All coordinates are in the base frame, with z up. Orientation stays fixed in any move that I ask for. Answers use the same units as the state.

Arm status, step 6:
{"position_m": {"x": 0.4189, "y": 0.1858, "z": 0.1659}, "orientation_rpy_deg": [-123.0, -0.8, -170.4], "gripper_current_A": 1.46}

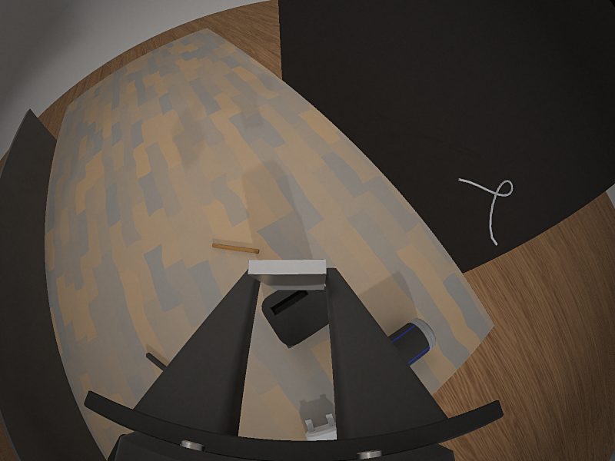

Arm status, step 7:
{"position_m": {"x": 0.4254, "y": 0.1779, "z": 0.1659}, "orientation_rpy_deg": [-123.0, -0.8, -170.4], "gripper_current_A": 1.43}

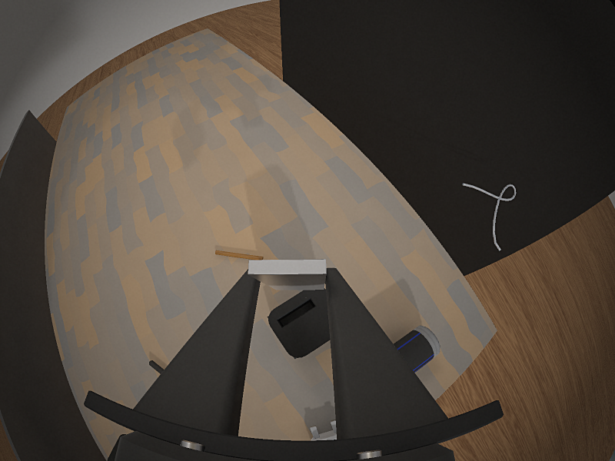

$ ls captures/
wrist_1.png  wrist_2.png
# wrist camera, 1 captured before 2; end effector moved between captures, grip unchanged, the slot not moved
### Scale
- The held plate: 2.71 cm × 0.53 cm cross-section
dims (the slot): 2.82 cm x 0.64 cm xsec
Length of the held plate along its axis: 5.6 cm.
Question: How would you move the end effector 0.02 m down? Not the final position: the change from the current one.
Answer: {"x": 0.0000, "y": 0.0000, "z": -0.0200}

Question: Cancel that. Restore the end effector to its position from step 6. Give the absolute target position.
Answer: {"x": 0.4189, "y": 0.1858, "z": 0.1659}
